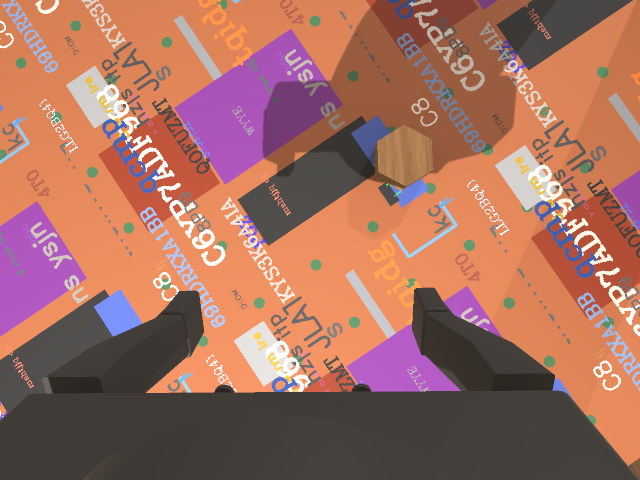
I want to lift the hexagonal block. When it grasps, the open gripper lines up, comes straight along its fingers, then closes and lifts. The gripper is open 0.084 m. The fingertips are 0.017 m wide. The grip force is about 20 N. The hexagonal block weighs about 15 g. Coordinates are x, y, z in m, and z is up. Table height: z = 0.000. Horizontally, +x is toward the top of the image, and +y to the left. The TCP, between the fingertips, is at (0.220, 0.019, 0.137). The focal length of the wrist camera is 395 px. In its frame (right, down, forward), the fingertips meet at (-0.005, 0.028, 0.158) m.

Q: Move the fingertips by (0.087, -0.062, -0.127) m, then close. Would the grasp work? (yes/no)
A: yes

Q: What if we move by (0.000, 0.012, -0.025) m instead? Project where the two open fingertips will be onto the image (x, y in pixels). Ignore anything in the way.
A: (193, 303) and (374, 301)

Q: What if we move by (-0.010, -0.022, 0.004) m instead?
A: (255, 339) and (472, 337)

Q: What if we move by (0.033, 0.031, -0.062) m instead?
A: (184, 234) and (333, 232)

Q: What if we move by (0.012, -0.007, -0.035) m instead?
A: (239, 277) and (412, 274)
